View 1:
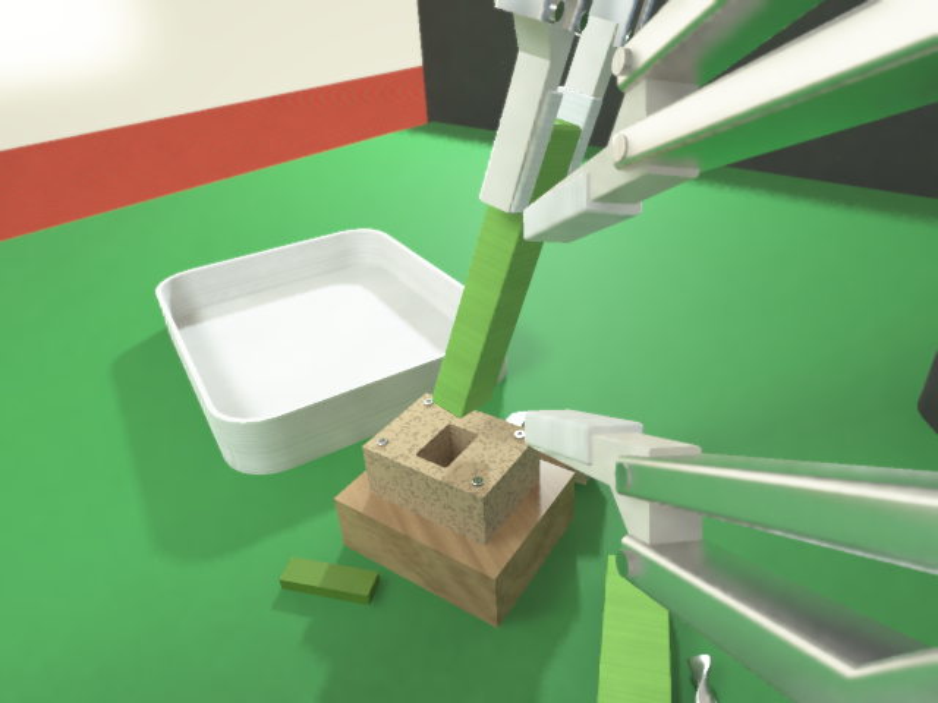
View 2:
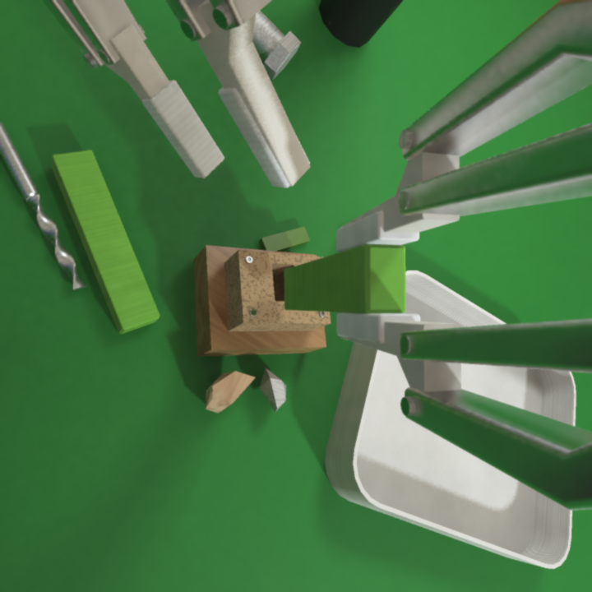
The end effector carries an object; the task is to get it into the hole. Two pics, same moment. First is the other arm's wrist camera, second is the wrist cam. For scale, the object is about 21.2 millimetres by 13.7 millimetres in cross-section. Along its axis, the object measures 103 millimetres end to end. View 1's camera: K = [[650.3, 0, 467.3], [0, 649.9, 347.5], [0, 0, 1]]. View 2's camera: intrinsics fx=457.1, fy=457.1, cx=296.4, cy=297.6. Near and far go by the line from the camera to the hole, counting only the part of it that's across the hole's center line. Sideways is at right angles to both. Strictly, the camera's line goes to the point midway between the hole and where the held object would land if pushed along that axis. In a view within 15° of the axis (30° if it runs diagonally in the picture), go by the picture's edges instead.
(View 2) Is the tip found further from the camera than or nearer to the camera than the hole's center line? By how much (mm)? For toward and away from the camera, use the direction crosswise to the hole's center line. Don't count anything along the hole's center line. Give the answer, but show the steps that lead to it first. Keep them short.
View 2: tip at (296, 289), hole at (284, 282)
View 1: tip at (460, 402), hole at (447, 444)
Let g be the gap along the axis, d the offset away from view 2's camera, and s the offset downward in view 2
s ≈ 6.5 mm
In view 2 it looks 3.2 mm out along the axis: 0.53 g + 0.85 d - 0.02 s = 3.2
In view 1 it looks 14.9 mm out along the axis: 0.77 g + 0.11 d + 0.62 s = 14.9
Solving: g = 14.9 mm, d = -5.4 mm
Final answer: 5.4 mm nearer

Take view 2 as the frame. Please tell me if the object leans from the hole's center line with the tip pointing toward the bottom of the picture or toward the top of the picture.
Up

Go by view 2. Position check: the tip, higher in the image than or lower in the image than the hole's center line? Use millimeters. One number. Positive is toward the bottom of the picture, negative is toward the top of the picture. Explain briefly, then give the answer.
Tip at (296, 289), hole at (284, 282)
Gap along the axis ≈ 14.8 mm
Pushed straight in, it lands at (283, 296)
Its miss has a component of 11.7 px toward the bottom of the picture
Scale that way ≈ 1.81 px/mm
Offset = 11.7 / 1.81 = 6.5 mm
Final answer: 6.5

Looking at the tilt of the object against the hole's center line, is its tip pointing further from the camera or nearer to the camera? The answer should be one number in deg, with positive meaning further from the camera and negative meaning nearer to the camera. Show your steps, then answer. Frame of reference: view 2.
Tip at (296, 289)
50 mm back along its center line: (328, 285)
If it were straight, that would be at (351, 259)
The difference has a component of 28.9 px nearer to the camera
At about 1.86 px/mm, that's 28.9 / 1.86 = 15.5 mm
Its back end leans asin(15.5 / 50) = 18° that way, so its tip points further from the camera
Final answer: 18

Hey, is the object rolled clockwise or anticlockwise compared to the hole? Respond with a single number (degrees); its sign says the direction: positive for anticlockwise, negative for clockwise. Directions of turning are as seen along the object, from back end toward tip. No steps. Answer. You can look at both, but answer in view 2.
0
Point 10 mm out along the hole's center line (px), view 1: (445, 423)
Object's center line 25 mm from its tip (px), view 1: (479, 343)
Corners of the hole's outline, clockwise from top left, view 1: (414, 455), (448, 423), (479, 434), (446, 468)
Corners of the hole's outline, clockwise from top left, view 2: (271, 262), (294, 264), (298, 301), (274, 301)
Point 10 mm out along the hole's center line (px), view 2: (293, 277)
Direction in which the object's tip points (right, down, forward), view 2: [-0.27, 0.01, 0.96]
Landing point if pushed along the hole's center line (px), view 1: (463, 434)
